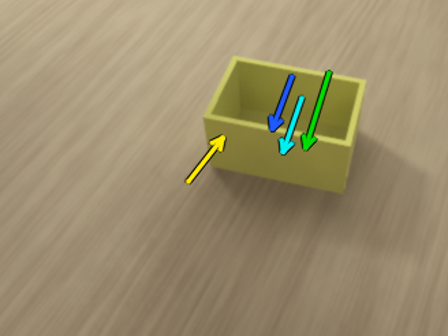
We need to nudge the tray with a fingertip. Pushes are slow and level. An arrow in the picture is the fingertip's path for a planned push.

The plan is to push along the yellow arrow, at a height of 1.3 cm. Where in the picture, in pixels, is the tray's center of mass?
[287, 128]

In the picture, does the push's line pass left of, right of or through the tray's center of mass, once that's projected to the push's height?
Left of it

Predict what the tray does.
It slides, and turns clockwise by about 15° (seen from above).
